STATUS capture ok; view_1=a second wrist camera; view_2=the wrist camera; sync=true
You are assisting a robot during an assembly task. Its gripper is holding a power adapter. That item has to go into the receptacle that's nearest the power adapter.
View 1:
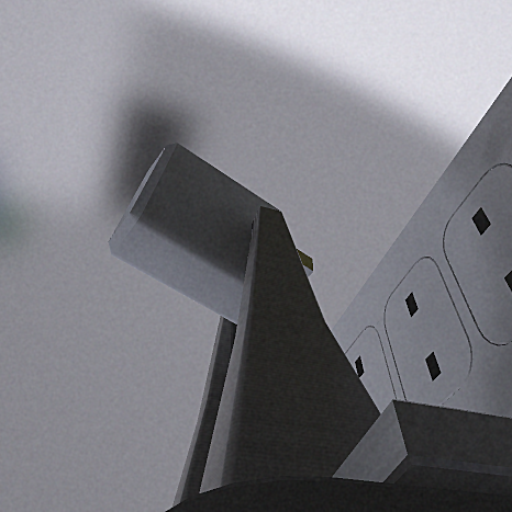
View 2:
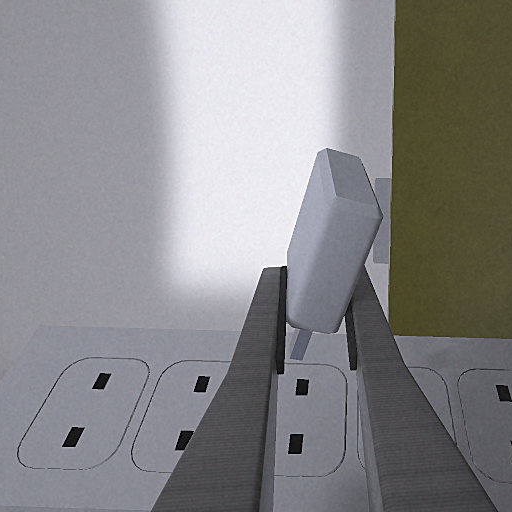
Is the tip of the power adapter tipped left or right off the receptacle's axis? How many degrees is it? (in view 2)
left, 19 degrees
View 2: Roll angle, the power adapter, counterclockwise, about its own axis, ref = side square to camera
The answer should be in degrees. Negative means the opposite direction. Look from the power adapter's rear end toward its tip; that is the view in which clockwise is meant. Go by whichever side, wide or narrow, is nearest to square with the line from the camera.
+13
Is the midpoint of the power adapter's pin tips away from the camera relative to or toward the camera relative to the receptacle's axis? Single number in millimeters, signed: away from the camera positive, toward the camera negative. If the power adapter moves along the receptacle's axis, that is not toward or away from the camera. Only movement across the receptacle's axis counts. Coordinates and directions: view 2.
+10
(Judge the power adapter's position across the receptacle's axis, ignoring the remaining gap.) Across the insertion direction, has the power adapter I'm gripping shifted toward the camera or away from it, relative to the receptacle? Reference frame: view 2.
It has shifted away from the camera.
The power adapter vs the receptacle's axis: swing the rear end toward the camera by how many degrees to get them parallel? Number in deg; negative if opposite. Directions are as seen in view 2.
+9
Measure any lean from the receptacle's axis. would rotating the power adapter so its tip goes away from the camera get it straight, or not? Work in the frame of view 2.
yes
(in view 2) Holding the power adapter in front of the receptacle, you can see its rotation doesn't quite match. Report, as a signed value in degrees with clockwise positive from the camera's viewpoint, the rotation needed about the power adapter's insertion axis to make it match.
+6 degrees
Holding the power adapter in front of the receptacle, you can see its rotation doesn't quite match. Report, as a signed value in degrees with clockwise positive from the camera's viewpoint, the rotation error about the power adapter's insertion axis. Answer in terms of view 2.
-6 degrees
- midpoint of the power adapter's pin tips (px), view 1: (310, 292)
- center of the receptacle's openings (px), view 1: (421, 333)
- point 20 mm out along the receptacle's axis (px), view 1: (364, 325)
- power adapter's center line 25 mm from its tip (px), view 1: (243, 251)
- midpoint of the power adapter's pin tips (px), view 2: (295, 330)
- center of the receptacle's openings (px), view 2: (299, 414)
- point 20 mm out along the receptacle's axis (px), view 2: (296, 382)
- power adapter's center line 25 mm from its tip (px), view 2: (316, 269)
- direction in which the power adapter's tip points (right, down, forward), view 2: [-0.31, 0.85, 0.42]
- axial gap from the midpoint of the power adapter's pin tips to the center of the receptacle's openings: 36 mm
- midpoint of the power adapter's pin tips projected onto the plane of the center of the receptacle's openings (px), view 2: (300, 389)
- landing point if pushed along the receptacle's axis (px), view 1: (411, 308)
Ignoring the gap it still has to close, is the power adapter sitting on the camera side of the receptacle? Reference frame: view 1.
No
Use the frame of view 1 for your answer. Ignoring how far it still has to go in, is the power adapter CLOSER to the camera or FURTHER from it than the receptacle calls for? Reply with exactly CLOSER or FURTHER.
FURTHER
